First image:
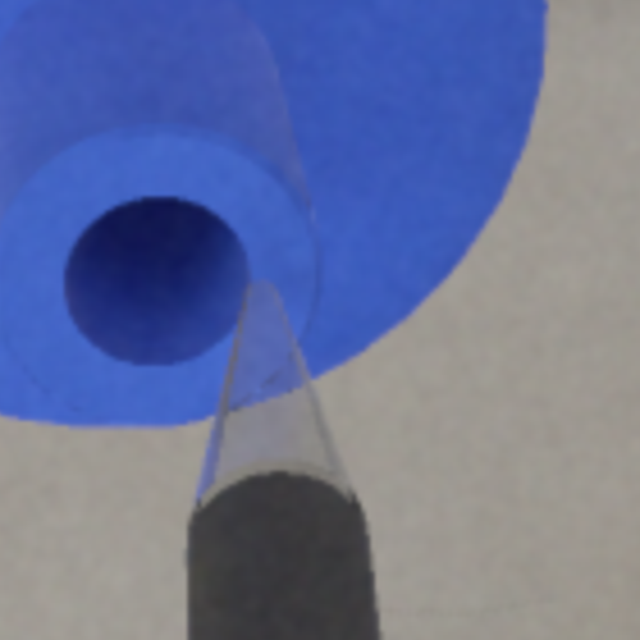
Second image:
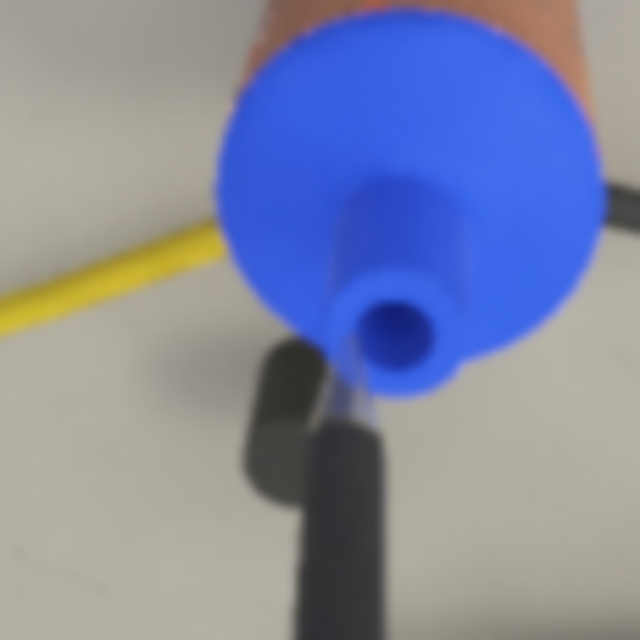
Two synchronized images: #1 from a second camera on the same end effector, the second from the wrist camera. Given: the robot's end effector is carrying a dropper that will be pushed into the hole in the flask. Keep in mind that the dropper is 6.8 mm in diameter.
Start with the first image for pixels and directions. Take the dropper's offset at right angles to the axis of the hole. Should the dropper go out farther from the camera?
No
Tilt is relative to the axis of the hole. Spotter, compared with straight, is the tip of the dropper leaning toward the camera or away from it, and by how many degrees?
Toward the camera, 3°
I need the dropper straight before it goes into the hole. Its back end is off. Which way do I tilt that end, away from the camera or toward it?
Toward the camera.
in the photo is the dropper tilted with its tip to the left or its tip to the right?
right
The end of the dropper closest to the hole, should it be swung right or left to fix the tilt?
It should be swung left.
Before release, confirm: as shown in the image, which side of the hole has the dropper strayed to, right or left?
Right
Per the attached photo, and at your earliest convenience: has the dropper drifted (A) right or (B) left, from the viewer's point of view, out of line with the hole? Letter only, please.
A
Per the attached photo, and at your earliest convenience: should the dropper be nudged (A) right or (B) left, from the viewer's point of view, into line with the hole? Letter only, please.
B
